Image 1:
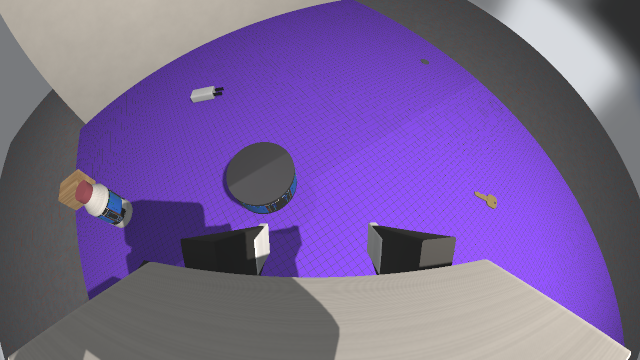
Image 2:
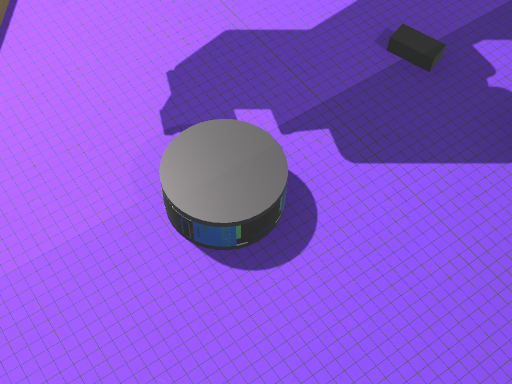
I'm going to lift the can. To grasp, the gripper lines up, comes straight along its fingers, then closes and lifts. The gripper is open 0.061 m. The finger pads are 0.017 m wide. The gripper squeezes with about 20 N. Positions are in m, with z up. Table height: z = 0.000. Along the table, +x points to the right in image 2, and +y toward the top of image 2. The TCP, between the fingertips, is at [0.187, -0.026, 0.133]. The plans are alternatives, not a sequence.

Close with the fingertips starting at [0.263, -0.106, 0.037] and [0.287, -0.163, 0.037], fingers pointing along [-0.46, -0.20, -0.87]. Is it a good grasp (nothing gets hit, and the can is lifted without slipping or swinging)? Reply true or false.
false

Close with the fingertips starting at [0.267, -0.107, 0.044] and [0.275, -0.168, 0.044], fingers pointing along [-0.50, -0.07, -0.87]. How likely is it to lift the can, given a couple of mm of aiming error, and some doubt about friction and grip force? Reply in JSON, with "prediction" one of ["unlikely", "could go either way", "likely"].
{"prediction": "unlikely"}

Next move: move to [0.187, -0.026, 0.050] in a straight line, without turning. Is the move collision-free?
Yes.

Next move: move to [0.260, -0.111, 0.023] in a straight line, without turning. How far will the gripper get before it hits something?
About 0.135 m

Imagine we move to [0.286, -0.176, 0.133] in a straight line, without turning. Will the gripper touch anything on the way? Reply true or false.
false

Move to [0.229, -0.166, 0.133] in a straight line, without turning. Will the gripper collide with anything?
No
